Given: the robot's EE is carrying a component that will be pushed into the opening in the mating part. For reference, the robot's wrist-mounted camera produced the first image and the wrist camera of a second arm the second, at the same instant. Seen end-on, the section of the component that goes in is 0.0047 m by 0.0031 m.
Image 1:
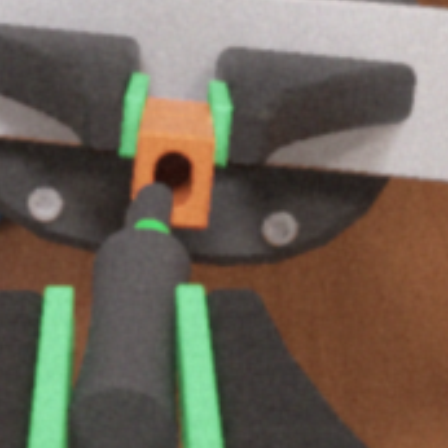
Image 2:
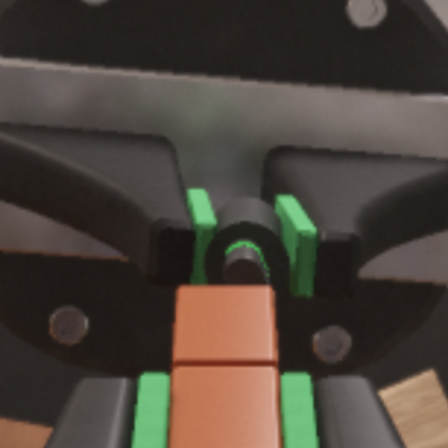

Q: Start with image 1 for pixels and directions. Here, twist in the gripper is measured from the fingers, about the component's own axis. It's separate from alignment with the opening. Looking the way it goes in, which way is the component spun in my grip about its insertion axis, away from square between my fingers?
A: Clockwise

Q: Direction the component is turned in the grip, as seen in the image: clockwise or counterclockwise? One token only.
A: clockwise

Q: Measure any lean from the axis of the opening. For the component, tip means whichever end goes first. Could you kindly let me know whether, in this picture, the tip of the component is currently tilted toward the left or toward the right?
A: The tip is tilted toward the right.

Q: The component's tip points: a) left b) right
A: b

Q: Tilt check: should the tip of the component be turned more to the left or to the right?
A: left

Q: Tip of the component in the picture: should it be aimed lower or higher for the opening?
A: lower

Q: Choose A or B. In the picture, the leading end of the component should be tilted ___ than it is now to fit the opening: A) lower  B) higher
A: A

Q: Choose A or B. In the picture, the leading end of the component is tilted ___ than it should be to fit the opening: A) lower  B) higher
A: B

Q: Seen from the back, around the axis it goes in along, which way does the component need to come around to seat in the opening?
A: Counterclockwise

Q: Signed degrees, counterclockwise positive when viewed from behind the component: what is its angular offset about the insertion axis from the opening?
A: -22

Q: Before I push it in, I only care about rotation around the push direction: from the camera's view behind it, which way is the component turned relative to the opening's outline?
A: Clockwise

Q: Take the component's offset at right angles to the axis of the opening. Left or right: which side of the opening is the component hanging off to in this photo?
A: left

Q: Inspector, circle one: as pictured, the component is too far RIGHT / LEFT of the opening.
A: Left

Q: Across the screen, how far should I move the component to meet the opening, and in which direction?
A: 2 mm to the right
